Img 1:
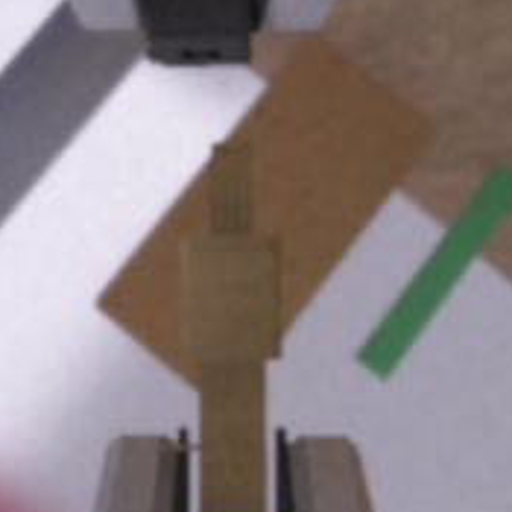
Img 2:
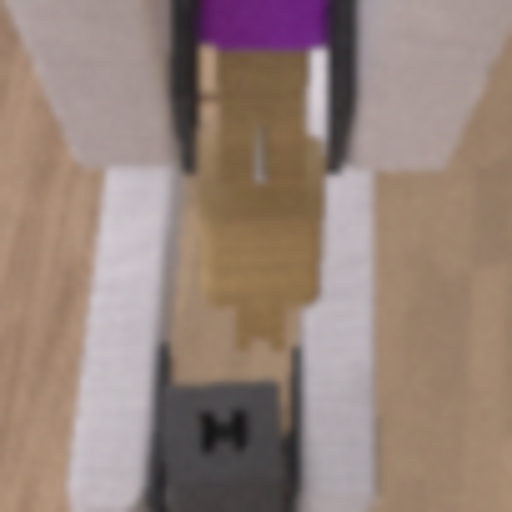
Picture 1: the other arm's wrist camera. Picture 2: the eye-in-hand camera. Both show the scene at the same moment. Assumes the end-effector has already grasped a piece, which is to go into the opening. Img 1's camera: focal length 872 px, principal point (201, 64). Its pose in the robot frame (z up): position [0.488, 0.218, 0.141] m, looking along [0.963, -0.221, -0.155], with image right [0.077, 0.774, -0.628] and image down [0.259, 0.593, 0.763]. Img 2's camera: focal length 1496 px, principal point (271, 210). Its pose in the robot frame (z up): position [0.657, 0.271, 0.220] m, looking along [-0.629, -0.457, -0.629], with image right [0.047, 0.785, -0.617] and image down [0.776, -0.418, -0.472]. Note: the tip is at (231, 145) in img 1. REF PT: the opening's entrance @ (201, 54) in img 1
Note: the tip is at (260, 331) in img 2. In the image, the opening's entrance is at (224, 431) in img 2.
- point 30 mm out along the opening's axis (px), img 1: (200, 325)
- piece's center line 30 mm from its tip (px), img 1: (232, 443)
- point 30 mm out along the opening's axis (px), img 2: (219, 233)
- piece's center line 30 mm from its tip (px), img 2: (263, 102)
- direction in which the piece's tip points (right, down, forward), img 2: [-0.01, 0.63, 0.78]
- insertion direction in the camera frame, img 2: [-0.01, 0.63, 0.78]
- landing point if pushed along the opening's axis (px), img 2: (260, 398)
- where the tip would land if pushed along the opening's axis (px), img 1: (230, 46)
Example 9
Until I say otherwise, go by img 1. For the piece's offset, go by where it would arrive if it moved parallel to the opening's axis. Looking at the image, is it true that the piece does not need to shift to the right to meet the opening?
Yes
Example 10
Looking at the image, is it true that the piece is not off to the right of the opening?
No
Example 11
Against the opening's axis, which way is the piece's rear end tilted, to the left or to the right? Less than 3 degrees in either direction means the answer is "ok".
ok
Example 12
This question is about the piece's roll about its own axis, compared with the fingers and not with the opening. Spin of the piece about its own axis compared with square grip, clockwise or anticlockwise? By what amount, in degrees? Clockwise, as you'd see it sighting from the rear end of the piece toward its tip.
Can't tell exactly from this view: probably between 25 degrees clockwise and 5 degrees anticlockwise. A closer look or another angle would help.
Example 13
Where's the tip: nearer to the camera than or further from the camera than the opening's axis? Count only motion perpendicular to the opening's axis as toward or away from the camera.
nearer
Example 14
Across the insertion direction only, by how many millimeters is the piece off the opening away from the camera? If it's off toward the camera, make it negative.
-3.6 mm
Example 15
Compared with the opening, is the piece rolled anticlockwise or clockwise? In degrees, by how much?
Hard to tell from this view: somewhere between 30 degrees clockwise and 1 degree clockwise. I'd look again from closer, or from another side.
